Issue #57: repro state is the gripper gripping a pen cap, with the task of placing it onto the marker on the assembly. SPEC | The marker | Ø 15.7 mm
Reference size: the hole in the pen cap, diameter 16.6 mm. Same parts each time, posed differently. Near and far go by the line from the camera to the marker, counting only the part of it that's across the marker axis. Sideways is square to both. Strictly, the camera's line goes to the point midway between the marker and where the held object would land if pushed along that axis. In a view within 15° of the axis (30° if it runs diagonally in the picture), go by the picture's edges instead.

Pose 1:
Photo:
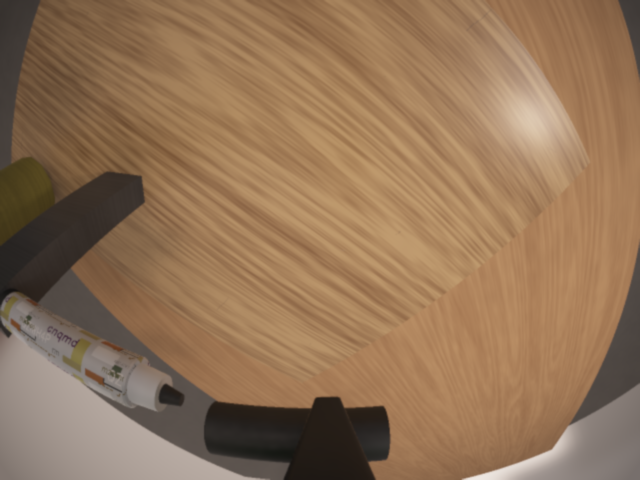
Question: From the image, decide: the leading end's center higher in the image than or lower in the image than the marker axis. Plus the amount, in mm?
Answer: Lower, 5.9 mm
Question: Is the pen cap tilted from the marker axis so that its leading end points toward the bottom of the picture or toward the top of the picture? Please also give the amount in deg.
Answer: Down, 8°
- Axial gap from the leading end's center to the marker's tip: 12.3 mm

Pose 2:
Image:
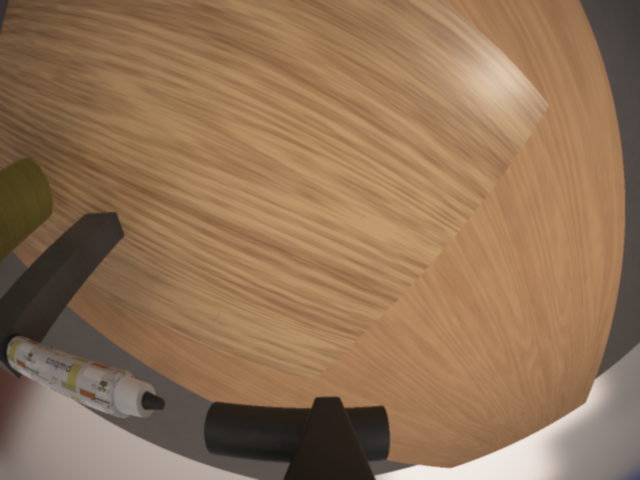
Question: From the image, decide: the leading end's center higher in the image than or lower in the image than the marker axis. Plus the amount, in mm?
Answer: Lower, 5.0 mm
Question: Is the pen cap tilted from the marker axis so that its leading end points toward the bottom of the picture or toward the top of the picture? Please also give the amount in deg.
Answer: 0°
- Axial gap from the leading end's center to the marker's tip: 22.9 mm

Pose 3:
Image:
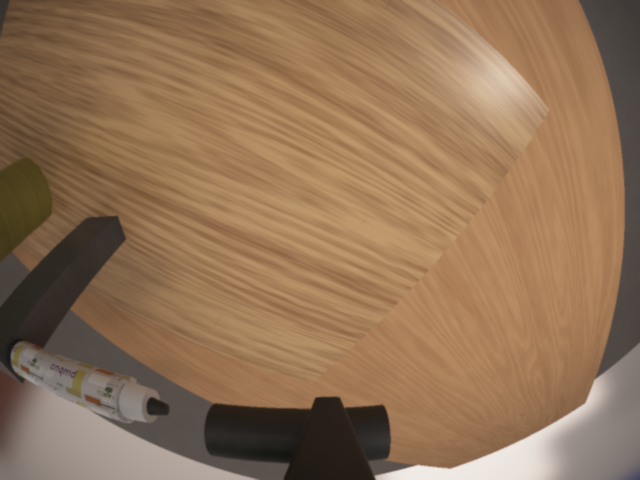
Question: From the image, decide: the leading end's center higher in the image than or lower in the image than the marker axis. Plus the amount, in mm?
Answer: Lower, 4.1 mm
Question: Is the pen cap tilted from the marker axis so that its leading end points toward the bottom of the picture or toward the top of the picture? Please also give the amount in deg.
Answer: Down, 1°
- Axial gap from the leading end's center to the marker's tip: 22.3 mm

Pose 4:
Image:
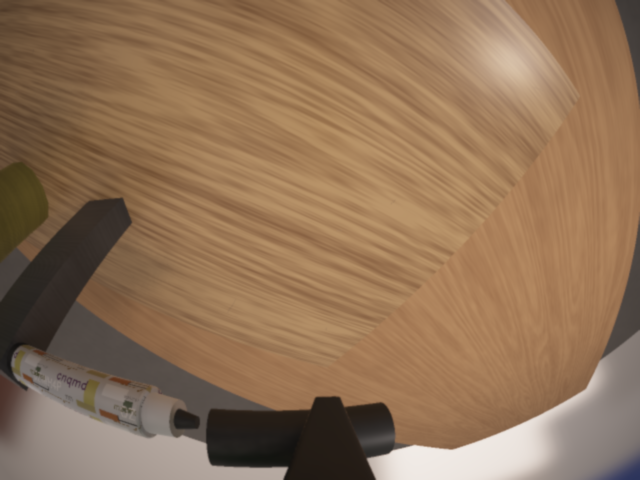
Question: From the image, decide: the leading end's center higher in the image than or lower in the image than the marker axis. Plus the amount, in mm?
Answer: Lower, 4.2 mm
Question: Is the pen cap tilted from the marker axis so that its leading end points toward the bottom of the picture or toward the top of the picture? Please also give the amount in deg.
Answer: Down, 5°
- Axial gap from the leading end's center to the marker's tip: 6.5 mm

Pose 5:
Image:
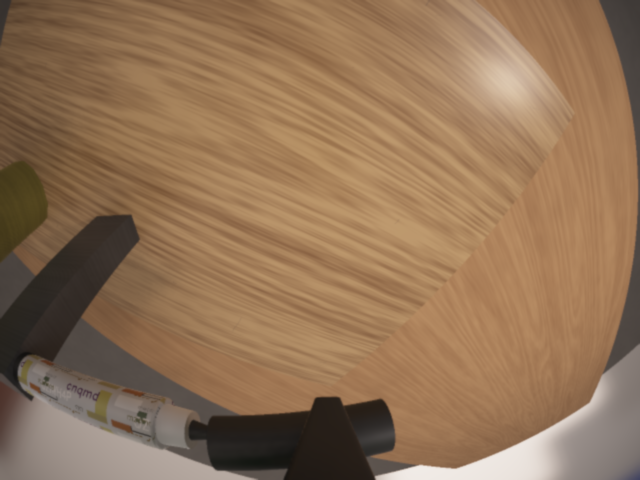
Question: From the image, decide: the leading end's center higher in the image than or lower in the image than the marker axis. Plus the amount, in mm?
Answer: Lower, 3.3 mm
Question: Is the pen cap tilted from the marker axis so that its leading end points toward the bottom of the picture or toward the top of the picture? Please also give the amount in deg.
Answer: Down, 9°
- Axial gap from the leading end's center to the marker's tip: 1.7 mm
